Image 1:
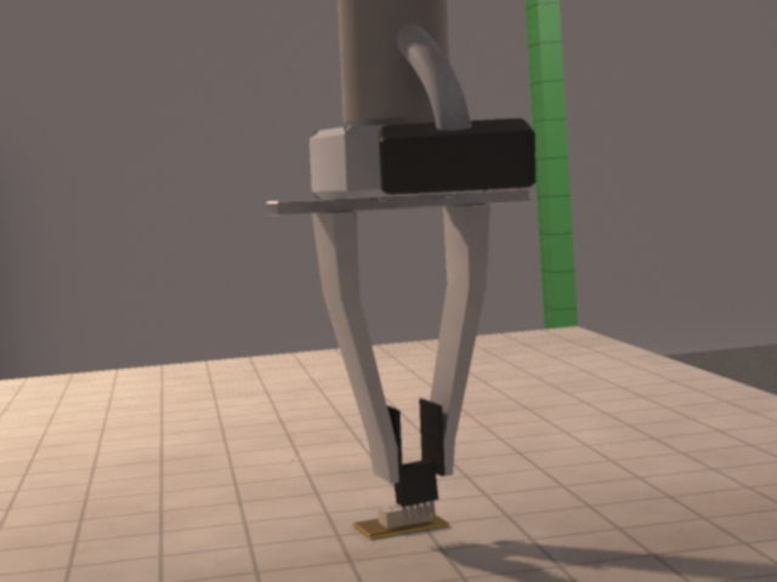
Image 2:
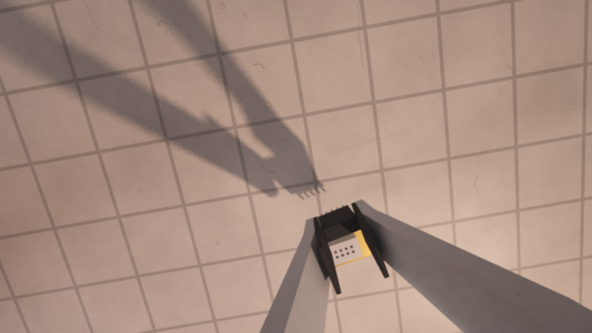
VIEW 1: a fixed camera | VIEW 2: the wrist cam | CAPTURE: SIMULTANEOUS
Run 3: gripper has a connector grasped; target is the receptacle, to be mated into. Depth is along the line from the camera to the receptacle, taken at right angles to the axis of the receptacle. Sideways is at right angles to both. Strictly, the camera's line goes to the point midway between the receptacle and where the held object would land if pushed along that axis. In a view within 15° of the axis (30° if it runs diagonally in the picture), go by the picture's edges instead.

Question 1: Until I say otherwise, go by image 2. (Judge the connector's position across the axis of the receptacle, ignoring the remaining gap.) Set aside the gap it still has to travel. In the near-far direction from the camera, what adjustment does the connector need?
Move it farther from the camera.

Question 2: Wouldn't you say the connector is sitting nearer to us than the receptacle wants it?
Yes

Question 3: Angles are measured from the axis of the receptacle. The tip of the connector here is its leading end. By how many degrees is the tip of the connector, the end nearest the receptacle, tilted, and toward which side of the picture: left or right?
2° to the left

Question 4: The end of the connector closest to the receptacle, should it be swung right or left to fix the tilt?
It should be swung right.
